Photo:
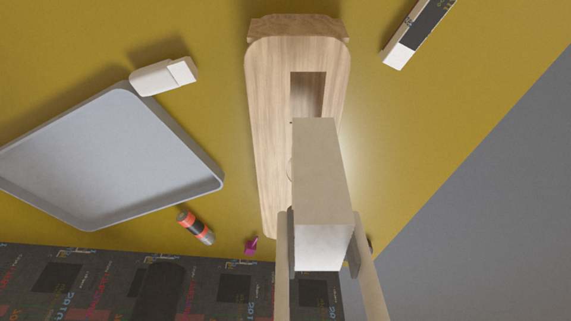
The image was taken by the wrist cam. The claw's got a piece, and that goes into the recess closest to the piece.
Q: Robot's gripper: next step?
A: It's lined up and straight, so slide it straight in.
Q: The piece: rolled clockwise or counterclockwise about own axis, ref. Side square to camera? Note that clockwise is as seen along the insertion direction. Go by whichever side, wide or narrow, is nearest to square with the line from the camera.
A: clockwise
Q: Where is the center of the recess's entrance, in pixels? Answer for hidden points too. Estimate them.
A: (306, 99)
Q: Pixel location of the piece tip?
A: (310, 145)
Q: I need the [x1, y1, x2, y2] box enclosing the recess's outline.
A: [289, 71, 326, 123]
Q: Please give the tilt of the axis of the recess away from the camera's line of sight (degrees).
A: 33.1 degrees
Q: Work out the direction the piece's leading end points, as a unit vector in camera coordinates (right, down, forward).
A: [0.00, -0.72, 0.70]
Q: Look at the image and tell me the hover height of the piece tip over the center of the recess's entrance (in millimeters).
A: 47.2 mm
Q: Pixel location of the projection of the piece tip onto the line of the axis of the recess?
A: (311, 145)
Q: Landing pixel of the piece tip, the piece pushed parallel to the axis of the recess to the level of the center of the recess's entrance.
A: (306, 99)
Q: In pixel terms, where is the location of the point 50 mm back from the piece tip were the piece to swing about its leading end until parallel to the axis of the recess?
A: (317, 221)
